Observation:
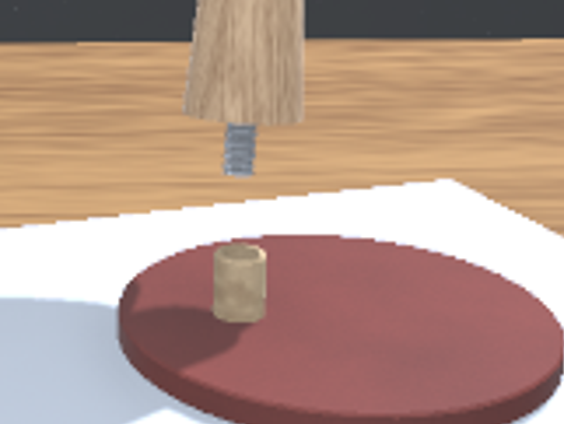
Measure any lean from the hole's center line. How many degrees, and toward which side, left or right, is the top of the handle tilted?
2 degrees, right
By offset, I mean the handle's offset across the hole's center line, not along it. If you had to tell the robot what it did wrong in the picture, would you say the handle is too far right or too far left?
I'd say it's too far left.
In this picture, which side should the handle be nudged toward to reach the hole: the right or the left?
It should be nudged toward the right.
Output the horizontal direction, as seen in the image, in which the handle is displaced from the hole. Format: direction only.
left
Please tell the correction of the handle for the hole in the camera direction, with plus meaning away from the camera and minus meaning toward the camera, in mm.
-6.5 mm
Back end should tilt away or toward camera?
toward
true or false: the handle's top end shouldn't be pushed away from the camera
true
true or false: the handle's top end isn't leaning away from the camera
false
